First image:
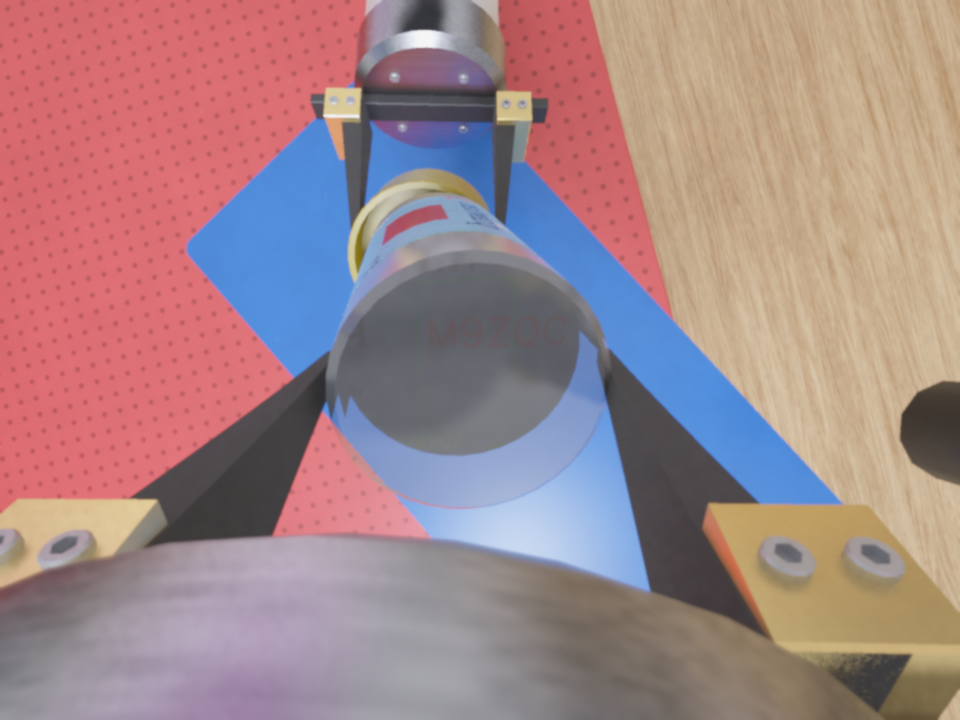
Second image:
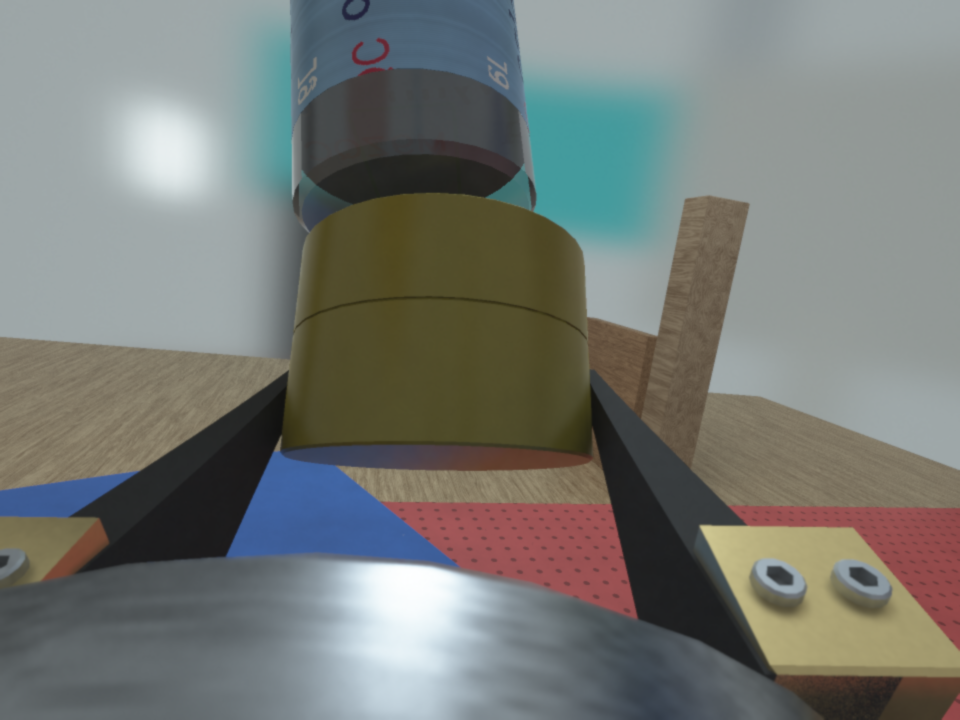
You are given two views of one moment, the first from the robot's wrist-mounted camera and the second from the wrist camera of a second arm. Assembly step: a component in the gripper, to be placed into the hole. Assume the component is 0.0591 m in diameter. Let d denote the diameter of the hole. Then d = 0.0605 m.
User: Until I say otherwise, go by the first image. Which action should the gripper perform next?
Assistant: Swing the component's back end 4.8° left and 4.4° farther from the camera, pivoting on its leading end. Shift the component 6.8 mm left and 2.3 mm farther from the camera. Then guide it straight in.
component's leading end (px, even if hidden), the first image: (439, 266)
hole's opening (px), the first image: (424, 260)
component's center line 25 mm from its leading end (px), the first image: (443, 281)
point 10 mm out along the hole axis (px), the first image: (422, 266)
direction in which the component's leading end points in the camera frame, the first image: [-0.13, -0.39, 0.91]
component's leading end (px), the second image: (418, 220)
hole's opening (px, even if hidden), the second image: (445, 270)
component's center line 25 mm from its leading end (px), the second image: (412, 132)
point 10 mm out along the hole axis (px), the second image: (447, 233)
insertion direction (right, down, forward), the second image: [-0.01, 0.96, -0.27]
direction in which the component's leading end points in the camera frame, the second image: [0.09, 0.97, -0.21]
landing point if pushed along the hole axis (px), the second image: (416, 268)
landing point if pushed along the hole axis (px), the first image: (440, 258)
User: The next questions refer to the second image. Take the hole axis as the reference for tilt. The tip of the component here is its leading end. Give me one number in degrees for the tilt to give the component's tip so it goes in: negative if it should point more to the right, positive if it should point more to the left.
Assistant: +5.9°
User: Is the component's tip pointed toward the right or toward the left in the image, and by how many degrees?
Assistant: Toward the right, 5.9°
